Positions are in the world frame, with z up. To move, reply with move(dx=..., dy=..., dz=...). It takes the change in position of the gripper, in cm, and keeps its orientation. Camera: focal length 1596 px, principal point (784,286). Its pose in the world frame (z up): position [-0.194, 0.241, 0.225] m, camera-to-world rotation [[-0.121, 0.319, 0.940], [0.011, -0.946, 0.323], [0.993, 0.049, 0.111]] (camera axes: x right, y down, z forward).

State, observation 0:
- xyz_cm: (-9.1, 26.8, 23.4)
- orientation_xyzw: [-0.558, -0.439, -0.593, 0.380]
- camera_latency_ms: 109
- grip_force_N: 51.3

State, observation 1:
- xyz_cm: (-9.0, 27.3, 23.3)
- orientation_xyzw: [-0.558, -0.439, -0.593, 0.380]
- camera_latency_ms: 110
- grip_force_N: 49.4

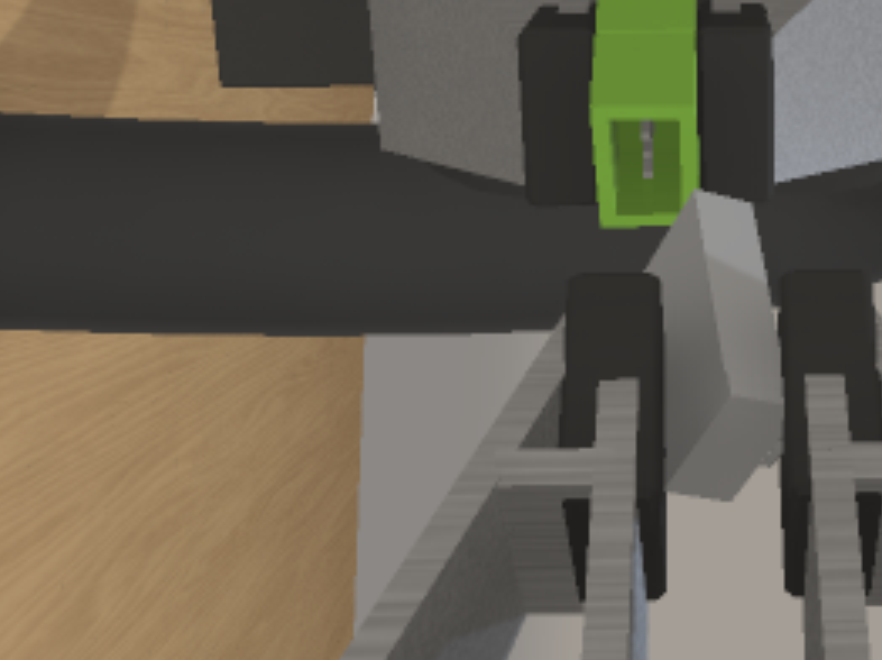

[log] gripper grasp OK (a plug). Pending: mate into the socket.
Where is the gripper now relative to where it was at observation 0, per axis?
(0.1, 0.5, -0.1)
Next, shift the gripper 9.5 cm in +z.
move(dx=0.0, dy=0.0, dz=9.5)
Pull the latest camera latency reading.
110 ms
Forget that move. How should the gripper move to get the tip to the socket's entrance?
move(dx=0.6, dy=0.7, dz=-0.4)
